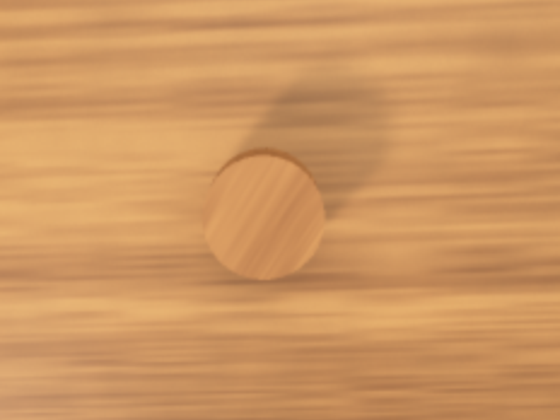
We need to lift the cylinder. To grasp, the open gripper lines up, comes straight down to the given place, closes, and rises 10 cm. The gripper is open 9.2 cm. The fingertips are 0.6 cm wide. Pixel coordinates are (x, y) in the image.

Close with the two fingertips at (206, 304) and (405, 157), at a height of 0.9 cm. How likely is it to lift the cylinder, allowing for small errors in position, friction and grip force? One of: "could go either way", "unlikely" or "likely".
could go either way
